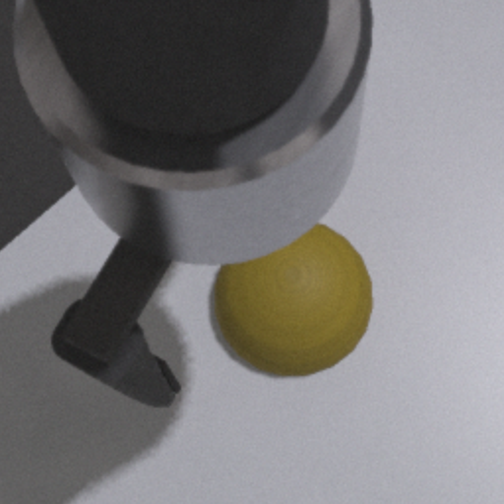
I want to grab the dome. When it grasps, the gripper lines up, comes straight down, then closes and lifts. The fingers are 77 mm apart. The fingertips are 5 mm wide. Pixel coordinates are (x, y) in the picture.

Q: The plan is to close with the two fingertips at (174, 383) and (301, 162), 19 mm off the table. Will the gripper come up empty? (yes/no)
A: yes
